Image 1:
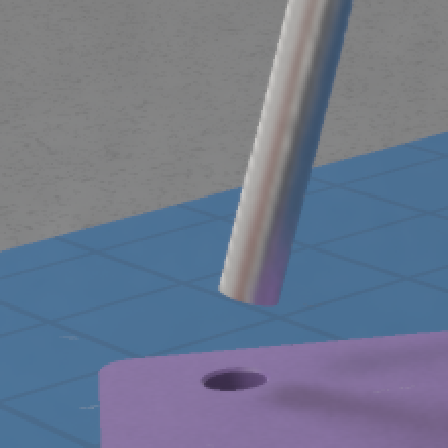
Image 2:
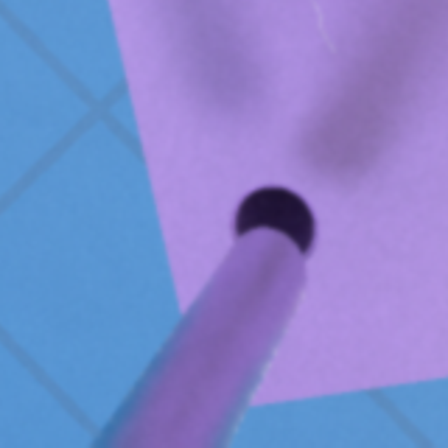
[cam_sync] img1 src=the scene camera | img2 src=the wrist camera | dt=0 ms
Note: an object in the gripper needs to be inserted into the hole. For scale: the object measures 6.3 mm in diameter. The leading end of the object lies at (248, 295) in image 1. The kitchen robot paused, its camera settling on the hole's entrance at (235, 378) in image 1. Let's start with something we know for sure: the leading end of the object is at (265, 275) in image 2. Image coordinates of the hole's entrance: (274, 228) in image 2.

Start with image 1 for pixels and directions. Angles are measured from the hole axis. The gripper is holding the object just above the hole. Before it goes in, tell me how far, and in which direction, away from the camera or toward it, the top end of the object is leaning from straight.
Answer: 3 degrees, away from the camera

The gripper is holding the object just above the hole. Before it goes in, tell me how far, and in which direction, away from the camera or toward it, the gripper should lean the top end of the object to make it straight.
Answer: 3 degrees, toward the camera
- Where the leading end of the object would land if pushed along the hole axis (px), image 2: (276, 202)
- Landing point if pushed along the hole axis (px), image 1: (255, 378)

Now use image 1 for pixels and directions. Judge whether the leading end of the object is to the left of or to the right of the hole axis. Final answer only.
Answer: Right

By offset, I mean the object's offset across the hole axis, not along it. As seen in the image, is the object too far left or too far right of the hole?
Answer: Too far right
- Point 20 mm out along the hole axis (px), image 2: (247, 413)
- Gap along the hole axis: 9.0 mm
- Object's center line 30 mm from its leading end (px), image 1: (319, 10)
